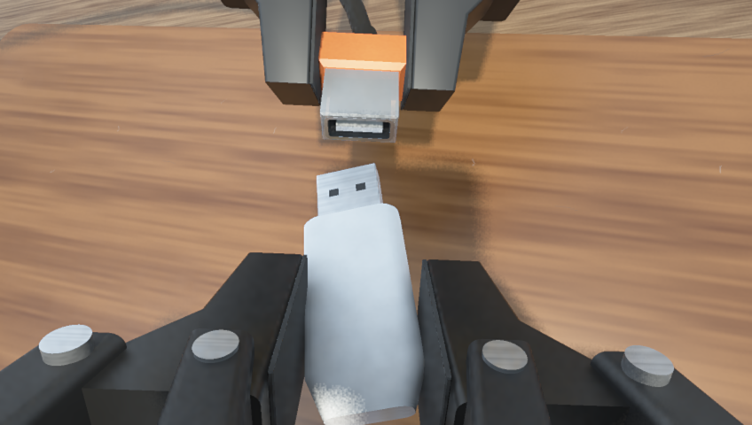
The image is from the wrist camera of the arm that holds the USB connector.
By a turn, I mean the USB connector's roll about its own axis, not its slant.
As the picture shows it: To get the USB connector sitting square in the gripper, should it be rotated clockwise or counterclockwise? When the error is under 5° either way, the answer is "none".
Clockwise
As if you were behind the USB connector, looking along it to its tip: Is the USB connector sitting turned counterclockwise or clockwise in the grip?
Counterclockwise
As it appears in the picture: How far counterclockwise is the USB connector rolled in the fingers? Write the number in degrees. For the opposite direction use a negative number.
+13.8
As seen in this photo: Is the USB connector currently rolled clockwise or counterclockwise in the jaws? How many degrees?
Counterclockwise, 13.8°
